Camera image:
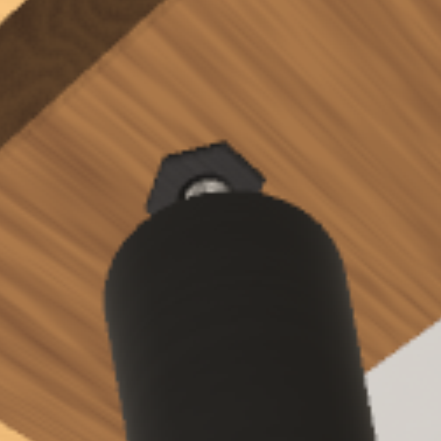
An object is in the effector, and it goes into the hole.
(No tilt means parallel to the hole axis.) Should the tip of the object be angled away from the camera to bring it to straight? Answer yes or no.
no
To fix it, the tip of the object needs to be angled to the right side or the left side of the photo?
It needs to be angled to the left side.
